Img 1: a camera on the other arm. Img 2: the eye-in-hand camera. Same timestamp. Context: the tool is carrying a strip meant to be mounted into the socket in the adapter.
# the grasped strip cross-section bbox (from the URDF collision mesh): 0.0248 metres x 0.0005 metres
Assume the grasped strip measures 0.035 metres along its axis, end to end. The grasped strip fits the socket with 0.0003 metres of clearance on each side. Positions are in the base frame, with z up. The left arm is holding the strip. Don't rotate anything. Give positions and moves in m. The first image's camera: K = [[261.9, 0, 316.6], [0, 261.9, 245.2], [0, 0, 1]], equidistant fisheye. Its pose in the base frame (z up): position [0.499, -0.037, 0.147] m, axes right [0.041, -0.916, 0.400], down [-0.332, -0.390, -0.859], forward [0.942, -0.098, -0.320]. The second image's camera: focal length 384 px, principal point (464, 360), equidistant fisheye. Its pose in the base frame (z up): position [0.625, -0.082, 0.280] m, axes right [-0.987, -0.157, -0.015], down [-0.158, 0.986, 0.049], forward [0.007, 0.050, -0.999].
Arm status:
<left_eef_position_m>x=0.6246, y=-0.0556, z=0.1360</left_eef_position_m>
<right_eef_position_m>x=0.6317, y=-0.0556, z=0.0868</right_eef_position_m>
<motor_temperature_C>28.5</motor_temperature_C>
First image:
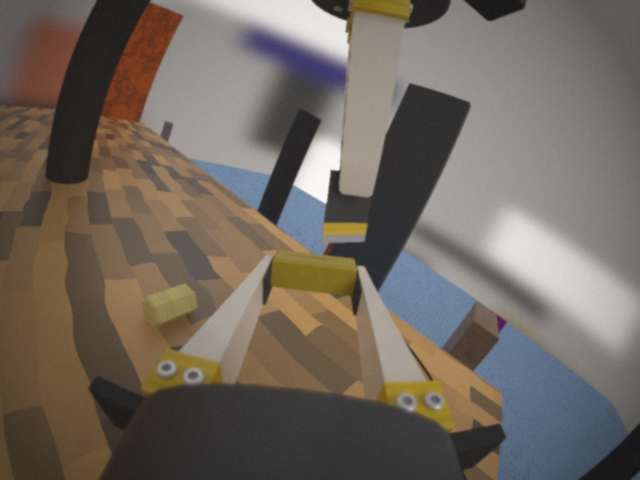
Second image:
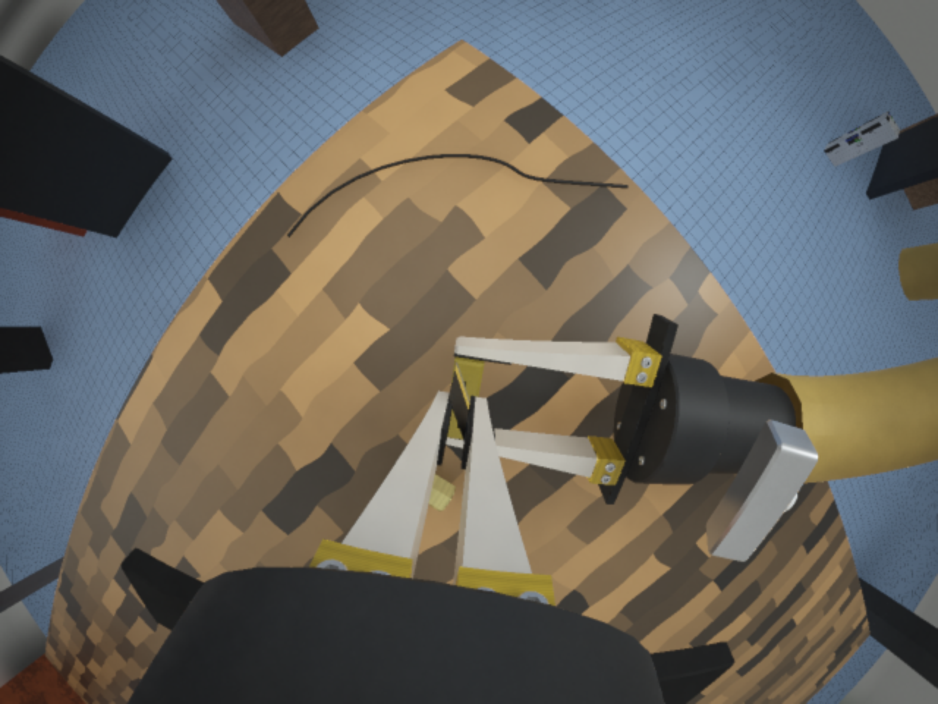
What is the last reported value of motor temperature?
28.5 C
